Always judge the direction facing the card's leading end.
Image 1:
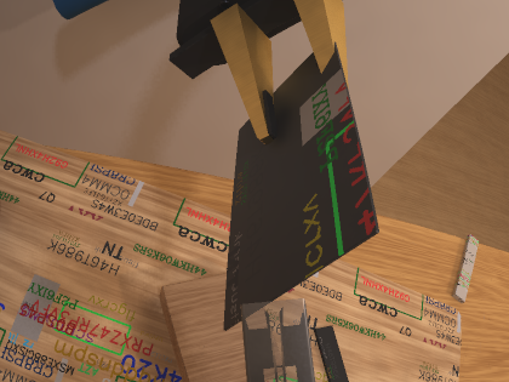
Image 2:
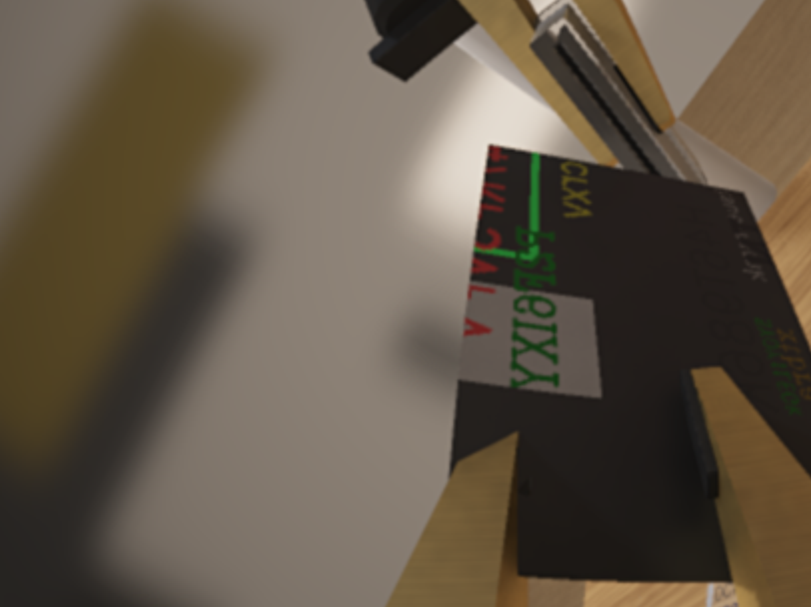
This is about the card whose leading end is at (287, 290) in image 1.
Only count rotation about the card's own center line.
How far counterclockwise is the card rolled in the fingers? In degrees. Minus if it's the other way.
19
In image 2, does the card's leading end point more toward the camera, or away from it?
away
